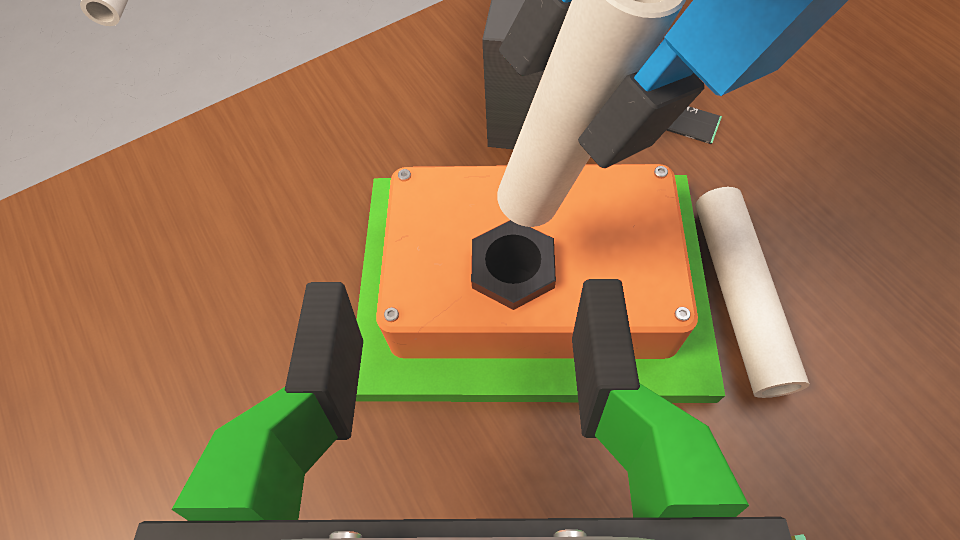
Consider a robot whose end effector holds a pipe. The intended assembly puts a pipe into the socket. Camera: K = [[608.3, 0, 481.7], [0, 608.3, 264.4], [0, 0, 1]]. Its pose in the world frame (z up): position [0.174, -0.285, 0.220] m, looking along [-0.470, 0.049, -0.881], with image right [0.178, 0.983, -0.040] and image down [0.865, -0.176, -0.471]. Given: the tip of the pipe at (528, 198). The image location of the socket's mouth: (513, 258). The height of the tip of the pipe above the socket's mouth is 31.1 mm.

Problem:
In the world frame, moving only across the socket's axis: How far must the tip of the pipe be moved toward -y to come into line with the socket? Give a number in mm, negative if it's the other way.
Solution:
4.6

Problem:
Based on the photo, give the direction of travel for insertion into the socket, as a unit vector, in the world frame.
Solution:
[0.00, 0.00, -1.00]

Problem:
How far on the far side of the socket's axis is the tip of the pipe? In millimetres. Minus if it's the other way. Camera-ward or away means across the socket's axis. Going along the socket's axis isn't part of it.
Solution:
3.0

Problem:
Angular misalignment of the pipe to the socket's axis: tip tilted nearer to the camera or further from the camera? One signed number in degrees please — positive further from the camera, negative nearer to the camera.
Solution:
5.2

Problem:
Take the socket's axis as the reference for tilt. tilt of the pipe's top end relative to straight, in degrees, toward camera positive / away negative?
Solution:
+5.2°

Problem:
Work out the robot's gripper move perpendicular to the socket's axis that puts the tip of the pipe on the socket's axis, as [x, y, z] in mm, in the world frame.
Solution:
[2.0, -4.6, 0.0]

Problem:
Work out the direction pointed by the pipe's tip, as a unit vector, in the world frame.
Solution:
[-0.13, -0.18, -0.97]

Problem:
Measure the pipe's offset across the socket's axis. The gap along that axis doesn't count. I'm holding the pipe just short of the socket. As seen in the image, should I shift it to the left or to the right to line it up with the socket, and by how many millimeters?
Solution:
To the left, 4.1 mm

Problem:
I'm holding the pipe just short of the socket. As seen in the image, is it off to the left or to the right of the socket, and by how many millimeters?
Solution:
To the right, 4.1 mm

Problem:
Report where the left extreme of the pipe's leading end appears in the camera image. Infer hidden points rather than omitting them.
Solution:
(497, 194)

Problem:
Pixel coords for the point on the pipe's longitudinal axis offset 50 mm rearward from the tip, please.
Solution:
(582, 88)

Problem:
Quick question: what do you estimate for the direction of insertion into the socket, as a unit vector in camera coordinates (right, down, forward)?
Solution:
[0.04, 0.47, 0.88]

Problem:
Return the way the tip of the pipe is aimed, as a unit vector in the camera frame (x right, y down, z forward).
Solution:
[-0.17, 0.37, 0.91]

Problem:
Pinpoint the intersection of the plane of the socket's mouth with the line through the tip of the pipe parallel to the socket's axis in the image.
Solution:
(525, 251)

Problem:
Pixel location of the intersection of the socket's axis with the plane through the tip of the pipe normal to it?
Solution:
(513, 206)
